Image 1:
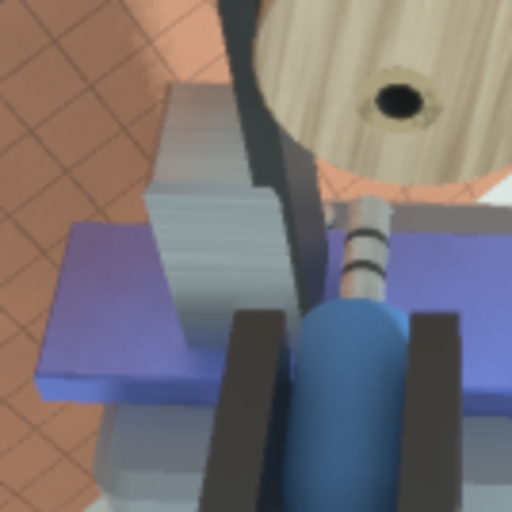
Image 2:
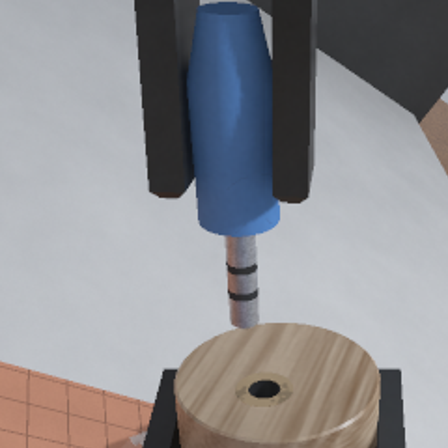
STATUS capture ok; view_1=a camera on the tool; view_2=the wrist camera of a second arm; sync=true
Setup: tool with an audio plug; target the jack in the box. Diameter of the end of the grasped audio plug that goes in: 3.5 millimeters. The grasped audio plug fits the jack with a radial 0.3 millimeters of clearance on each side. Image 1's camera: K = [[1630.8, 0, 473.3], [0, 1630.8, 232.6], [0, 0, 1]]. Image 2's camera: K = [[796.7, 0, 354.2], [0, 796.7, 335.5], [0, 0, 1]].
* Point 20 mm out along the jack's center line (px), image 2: (259, 251)
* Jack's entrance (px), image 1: (399, 101)
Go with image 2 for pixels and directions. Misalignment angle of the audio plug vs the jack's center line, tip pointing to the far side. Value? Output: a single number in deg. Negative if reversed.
1.0
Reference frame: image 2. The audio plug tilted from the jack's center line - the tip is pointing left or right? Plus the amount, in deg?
Right, 0.1°
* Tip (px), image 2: (244, 323)
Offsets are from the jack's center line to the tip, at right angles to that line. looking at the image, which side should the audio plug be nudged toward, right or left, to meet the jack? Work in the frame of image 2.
right
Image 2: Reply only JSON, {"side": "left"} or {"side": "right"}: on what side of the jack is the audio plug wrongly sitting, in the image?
{"side": "left"}
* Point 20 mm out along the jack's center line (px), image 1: (385, 270)
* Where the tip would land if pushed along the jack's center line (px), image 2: (248, 396)
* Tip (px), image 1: (370, 205)
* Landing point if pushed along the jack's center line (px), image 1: (378, 116)
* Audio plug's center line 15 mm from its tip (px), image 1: (357, 346)
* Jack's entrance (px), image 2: (264, 389)
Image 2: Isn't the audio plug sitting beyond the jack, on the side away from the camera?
No
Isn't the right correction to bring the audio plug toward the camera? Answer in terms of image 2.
No
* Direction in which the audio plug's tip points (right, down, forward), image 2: [-0.03, 0.83, 0.55]
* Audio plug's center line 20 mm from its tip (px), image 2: (236, 167)
